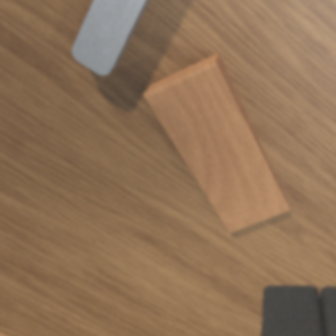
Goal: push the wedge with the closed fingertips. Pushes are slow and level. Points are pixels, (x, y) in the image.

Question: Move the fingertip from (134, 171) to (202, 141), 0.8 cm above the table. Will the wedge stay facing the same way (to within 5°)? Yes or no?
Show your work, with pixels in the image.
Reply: In the image, it goes mostly right.
The center of mass is at (214, 134).
The push's line passes through the center of mass.
Pushing right, through the center of mass, slides it with almost no turn.
Answer: Yes
